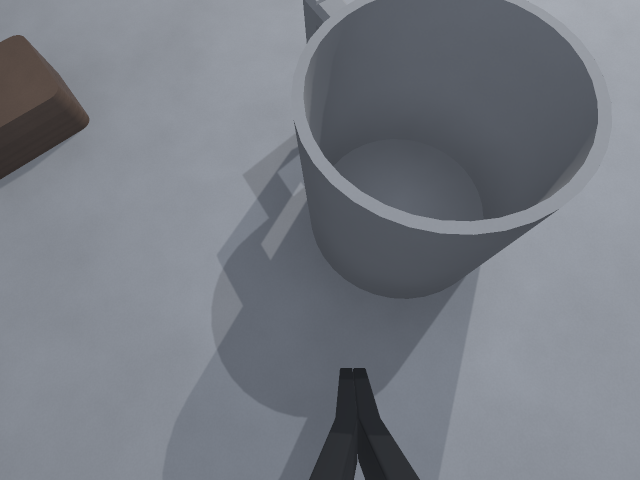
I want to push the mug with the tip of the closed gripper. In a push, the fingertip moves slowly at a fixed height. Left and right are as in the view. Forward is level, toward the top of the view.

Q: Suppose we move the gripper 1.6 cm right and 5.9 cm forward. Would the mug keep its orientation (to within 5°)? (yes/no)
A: yes
